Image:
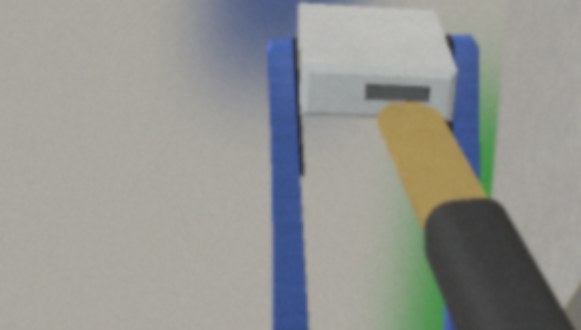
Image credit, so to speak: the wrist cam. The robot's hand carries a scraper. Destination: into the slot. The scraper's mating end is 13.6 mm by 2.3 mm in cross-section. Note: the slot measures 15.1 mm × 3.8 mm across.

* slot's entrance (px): [397, 93]
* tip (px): [401, 105]
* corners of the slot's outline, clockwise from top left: [365, 84], [430, 87], [429, 102], [364, 100]
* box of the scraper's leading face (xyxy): [388, 101, 415, 108]
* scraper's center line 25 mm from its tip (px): [423, 147]
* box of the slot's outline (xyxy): [364, 84, 430, 102]
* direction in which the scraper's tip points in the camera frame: [-0.20, -0.54, 0.82]
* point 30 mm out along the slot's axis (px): [409, 145]
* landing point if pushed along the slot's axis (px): [397, 86]
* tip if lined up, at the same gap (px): [401, 112]

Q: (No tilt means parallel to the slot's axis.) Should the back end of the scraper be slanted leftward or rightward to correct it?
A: It should be slanted leftward.

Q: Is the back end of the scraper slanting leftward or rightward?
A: It slants rightward.

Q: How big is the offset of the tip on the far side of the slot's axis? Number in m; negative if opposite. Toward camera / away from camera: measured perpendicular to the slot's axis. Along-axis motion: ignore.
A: -0.002

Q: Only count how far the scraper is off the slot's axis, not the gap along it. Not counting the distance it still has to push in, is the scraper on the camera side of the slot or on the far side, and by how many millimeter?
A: On the camera side, 2 mm.

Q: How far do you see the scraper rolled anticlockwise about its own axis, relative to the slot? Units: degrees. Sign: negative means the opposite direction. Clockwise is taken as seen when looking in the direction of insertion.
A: 5
